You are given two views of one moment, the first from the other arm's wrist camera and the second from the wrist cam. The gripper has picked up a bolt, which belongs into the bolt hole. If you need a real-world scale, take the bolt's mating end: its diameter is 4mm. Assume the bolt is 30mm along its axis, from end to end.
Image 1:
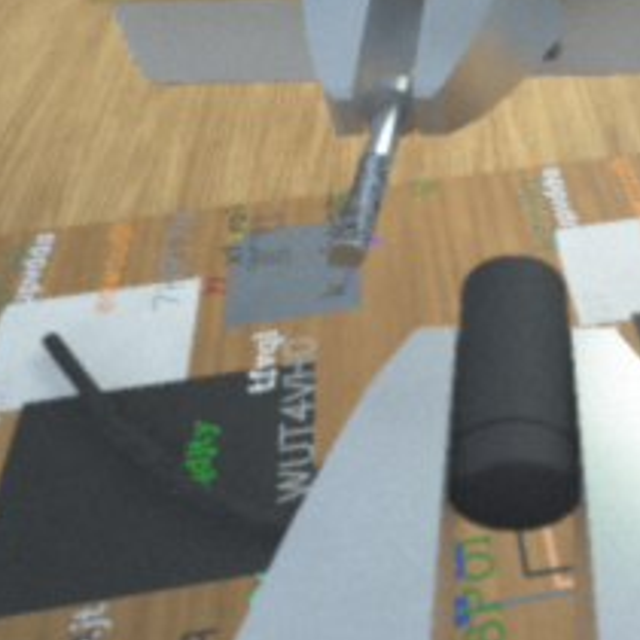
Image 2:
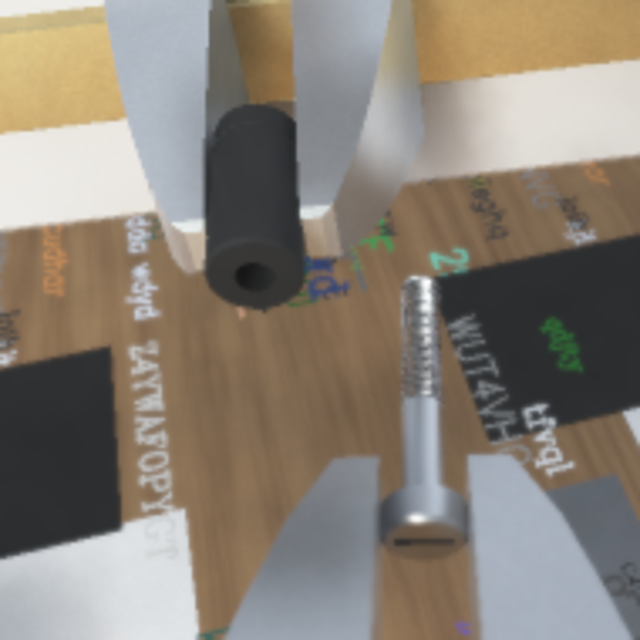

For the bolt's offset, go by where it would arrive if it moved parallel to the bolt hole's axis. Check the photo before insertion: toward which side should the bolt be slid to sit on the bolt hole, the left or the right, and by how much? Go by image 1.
The right, 18 mm

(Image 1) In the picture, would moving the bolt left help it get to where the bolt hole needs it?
No

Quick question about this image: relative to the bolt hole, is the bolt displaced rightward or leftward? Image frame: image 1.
It's displaced leftward.

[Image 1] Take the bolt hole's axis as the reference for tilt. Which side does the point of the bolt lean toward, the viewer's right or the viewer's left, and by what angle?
The viewer's left, 4°

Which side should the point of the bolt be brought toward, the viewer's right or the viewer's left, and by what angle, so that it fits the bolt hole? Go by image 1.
The viewer's right, 4°

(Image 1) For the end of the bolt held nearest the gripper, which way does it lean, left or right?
right
